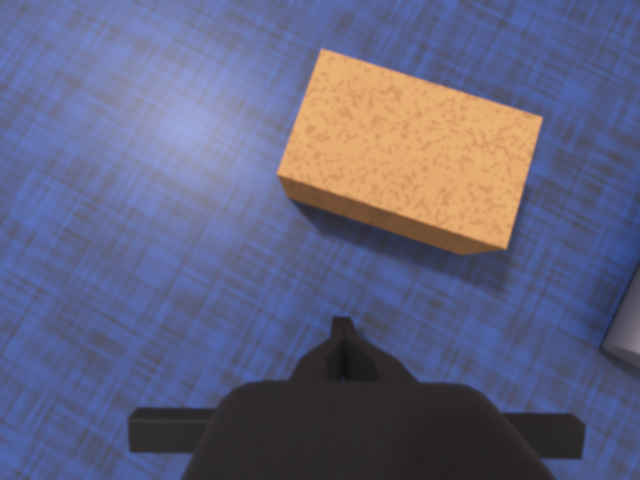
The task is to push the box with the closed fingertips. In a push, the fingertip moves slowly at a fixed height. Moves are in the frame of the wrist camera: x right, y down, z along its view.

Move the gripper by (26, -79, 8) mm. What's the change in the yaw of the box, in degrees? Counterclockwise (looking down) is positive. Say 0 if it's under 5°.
0
